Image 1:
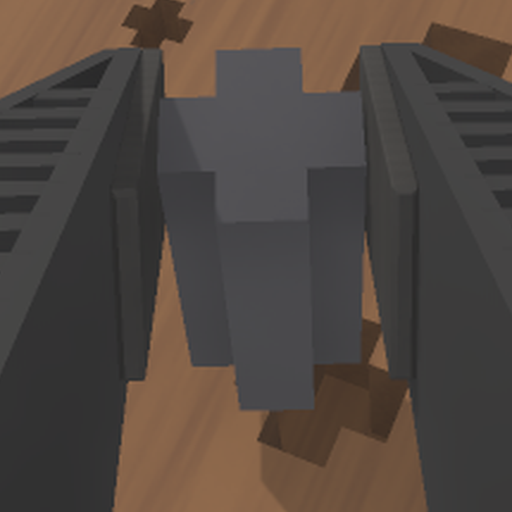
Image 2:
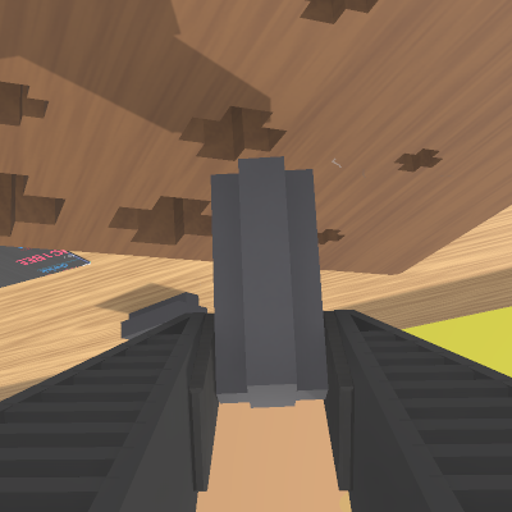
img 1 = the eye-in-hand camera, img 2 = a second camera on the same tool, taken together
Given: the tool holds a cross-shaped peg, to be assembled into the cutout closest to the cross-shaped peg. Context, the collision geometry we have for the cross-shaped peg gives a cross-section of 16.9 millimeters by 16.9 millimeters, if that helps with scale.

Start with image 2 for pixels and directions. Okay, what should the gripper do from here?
Twist the cross-shaped peg 24.5 degrees clockwise, as seen from its tail end. Shift the cross-shaped peg 0.43 cm left and 0.19 cm to the near side. Then guide it straight in.

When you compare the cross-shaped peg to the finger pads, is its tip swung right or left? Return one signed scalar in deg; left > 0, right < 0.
1.7
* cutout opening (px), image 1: (321, 382)
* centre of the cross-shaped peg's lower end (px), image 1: (274, 331)
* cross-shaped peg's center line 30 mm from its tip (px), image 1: (263, 176)
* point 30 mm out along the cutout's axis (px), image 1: (307, 237)
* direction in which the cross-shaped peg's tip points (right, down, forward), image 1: [0.09, 0.60, 0.79]
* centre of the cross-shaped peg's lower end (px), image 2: (261, 181)
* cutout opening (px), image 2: (232, 135)
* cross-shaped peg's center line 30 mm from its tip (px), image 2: (270, 353)
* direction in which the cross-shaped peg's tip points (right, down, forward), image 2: [-0.03, -0.95, 0.31]
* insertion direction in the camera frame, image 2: [-0.06, -0.95, 0.30]
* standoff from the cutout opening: 0.83 cm
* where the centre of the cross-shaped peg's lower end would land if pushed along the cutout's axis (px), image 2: (258, 138)
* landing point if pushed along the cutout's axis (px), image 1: (280, 367)

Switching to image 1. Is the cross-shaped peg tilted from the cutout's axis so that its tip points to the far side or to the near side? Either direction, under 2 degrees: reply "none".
none

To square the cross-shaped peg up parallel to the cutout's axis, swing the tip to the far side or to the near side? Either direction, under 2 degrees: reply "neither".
neither
